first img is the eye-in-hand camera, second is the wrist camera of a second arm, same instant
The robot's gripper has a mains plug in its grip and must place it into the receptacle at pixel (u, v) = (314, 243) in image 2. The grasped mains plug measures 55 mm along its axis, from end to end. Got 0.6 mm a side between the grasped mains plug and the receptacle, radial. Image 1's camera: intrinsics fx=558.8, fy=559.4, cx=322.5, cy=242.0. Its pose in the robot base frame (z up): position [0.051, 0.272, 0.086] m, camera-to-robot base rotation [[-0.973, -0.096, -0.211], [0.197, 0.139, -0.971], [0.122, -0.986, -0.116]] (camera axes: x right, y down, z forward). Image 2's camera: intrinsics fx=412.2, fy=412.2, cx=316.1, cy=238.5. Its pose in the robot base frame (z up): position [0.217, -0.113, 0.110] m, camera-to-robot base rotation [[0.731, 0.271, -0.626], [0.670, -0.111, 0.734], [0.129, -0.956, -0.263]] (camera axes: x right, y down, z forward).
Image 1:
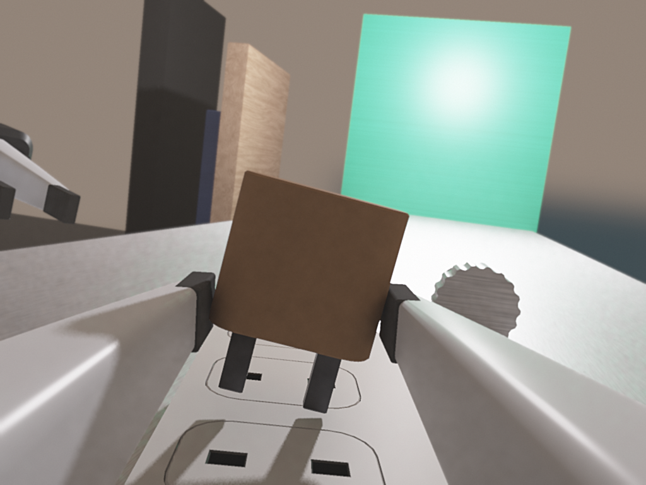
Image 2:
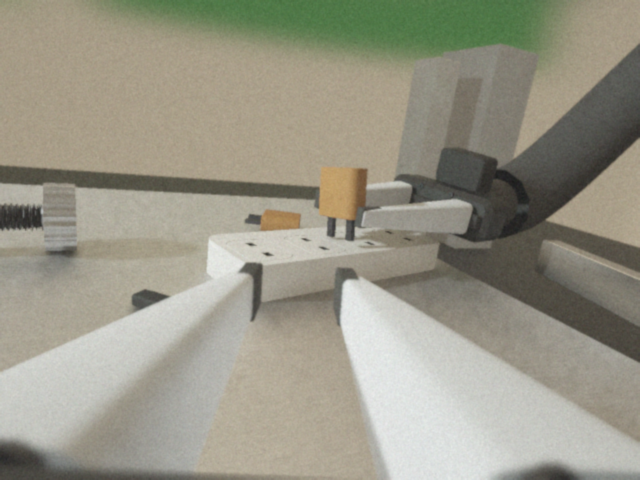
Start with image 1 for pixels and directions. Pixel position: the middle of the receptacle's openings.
[284, 379]
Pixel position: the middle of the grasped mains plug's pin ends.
[272, 398]
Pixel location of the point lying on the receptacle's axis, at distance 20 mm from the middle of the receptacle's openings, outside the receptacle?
[292, 314]
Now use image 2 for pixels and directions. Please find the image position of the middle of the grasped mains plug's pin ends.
[340, 238]
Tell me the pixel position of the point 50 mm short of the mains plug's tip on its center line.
[343, 174]
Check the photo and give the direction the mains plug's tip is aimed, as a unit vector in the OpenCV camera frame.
[-0.04, 0.99, 0.16]
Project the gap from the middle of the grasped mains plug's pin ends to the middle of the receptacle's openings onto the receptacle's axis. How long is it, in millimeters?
3.2 mm
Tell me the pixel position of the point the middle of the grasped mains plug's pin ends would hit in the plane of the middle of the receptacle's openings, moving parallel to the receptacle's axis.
[339, 242]
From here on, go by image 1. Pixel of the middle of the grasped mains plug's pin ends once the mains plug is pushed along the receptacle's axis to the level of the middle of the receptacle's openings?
[271, 410]
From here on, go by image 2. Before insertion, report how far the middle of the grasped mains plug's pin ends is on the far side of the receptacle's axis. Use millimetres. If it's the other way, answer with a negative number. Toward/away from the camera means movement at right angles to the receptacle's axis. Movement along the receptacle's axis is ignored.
+13.1
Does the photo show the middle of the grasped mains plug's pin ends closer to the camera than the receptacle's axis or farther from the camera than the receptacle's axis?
Farther
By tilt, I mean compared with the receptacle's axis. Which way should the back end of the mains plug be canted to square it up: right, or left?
It should be canted right.
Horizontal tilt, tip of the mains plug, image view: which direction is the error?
Right
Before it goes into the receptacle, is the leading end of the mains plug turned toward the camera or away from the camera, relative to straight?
toward
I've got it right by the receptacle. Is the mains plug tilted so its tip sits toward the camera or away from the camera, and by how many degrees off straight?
Tip toward the camera, 6°
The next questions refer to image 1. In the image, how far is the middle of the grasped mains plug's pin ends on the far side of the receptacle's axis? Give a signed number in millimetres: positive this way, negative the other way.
-22.7
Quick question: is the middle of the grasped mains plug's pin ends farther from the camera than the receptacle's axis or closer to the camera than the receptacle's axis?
Closer
